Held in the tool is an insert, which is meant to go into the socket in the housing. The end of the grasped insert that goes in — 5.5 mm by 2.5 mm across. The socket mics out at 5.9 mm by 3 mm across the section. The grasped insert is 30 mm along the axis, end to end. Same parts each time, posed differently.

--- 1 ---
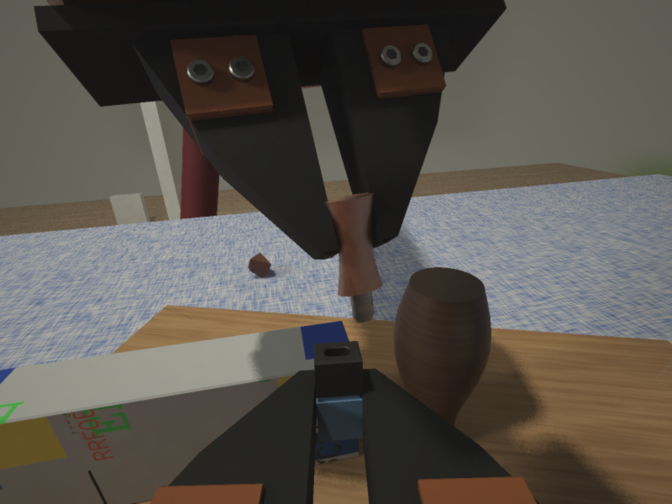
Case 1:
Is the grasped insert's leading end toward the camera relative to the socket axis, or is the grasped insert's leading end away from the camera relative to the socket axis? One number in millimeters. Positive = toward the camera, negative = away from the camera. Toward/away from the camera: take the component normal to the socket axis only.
-8.2

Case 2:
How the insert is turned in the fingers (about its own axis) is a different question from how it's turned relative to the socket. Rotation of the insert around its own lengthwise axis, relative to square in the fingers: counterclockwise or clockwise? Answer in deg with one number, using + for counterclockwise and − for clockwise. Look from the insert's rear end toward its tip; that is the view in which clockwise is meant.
0

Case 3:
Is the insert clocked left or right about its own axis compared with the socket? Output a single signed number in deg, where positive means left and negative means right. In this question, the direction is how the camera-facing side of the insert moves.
-13

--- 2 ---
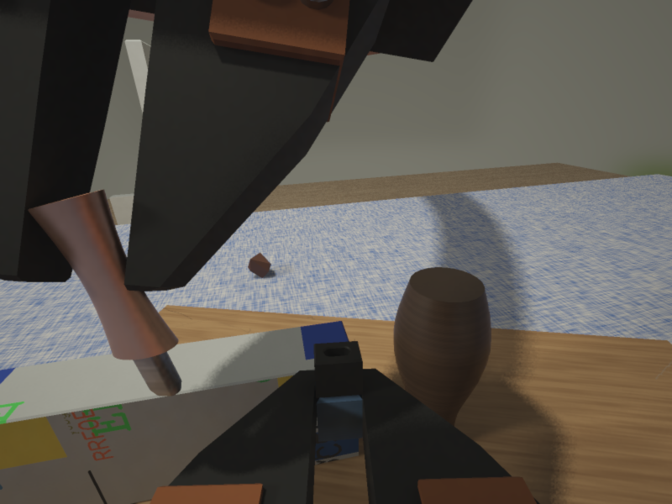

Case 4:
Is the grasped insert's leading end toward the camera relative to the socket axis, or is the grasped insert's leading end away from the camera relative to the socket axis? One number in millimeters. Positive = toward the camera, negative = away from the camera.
16.1

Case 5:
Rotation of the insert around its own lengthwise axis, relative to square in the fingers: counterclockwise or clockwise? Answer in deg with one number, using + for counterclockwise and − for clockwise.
-20

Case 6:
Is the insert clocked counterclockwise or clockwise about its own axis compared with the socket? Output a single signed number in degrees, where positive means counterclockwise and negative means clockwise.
-20

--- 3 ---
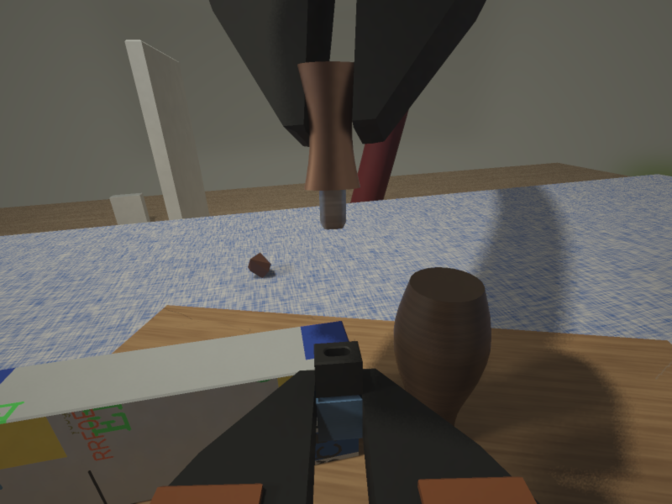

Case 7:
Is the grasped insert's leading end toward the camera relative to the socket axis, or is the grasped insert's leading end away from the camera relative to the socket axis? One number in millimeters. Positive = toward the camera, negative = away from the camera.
-3.9

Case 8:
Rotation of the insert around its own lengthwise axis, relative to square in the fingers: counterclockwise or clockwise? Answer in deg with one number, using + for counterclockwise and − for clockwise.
22

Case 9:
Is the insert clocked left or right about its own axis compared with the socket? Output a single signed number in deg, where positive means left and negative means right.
-1

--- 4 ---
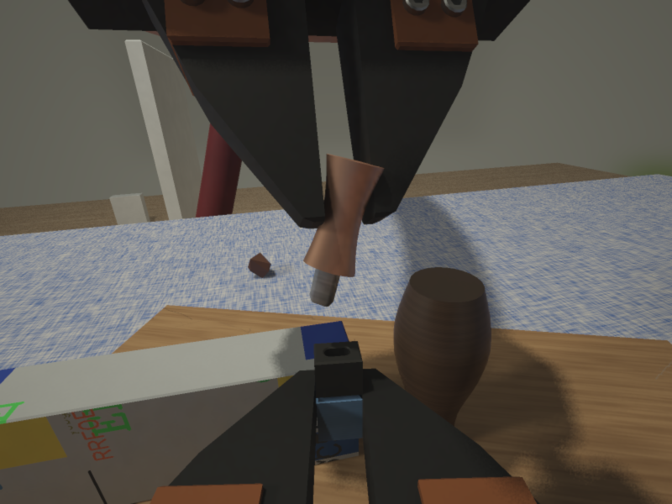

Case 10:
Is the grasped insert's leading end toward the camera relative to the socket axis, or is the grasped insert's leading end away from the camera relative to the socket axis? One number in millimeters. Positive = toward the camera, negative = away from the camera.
-0.4

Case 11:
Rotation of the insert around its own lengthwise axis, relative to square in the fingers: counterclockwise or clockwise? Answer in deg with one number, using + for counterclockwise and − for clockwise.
-27

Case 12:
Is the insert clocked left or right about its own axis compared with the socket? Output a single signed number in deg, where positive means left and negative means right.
19

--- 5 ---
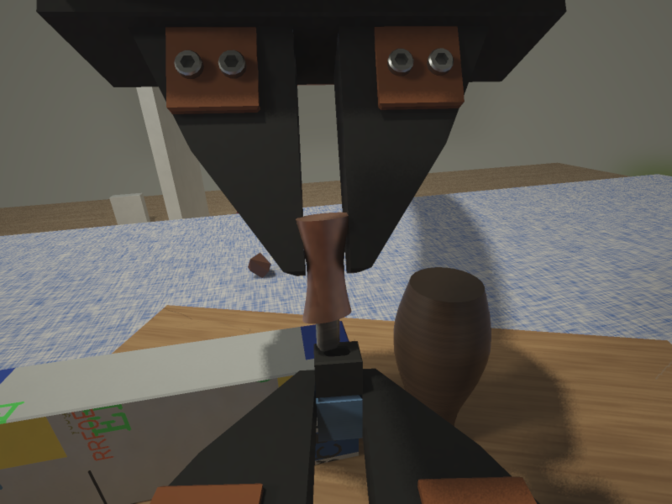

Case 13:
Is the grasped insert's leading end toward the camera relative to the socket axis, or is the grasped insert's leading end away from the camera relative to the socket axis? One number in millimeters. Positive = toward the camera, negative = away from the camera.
-0.2

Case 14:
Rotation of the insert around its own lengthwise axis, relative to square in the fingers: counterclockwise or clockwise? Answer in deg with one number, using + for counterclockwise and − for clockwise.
19

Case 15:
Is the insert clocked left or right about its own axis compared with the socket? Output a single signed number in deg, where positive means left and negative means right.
-19

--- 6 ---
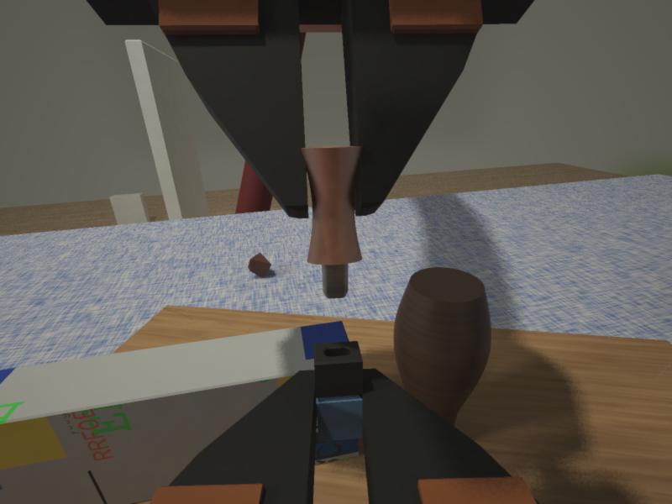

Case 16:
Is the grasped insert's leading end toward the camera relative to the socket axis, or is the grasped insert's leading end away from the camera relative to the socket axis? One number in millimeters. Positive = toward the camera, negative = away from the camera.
0.0

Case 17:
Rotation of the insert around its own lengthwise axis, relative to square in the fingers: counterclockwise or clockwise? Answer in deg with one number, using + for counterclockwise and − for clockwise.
0

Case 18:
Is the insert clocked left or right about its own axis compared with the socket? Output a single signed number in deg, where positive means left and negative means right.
0

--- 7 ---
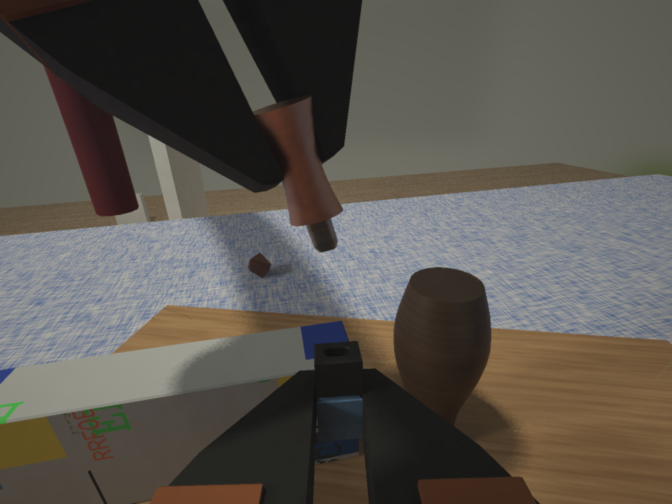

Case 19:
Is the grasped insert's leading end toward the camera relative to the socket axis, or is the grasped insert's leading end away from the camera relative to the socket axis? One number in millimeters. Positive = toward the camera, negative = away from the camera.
-5.4

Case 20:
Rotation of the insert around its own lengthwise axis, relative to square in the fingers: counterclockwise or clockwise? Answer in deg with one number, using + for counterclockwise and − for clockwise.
-27

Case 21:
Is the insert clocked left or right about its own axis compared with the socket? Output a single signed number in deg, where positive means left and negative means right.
2

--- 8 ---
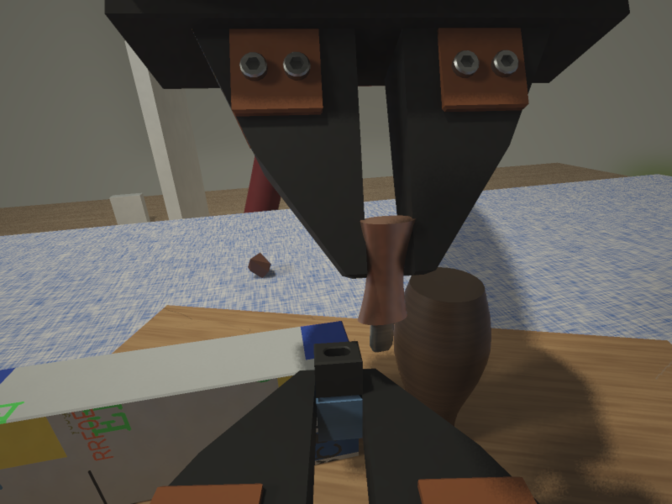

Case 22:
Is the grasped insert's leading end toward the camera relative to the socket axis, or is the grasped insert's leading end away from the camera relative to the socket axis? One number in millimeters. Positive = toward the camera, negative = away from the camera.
-0.9

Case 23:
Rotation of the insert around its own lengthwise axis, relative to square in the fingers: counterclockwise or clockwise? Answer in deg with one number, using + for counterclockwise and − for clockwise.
10

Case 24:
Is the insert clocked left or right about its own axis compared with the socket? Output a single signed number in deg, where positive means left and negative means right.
-10
